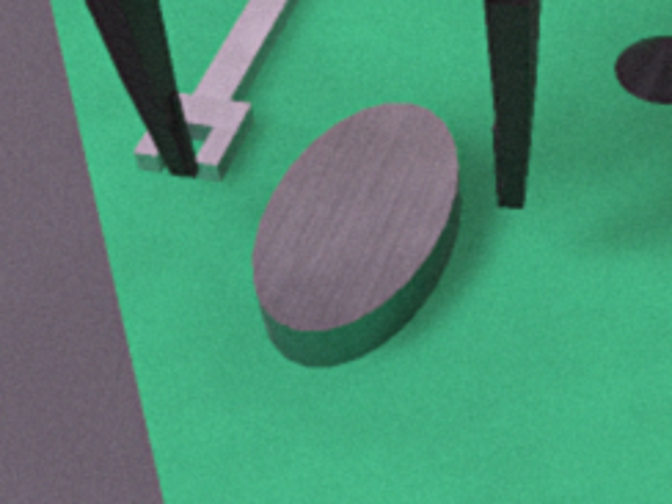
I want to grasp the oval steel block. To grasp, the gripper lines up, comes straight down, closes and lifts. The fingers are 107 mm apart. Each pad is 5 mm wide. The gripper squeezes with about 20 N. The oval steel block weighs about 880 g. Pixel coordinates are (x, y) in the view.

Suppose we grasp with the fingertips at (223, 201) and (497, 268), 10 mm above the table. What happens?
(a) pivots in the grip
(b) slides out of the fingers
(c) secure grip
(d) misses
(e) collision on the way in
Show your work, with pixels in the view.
Way in: clear.
The fingers overlap it by 10 mm from their tips.
Width at the pads: 64 mm
Once gripped, the pads press on it head-on.
Weight: about 880 g
Center of mass: (361, 227), 3 mm horizontally from the middle of where it's gripped
The pads can hold that.
Answer: c
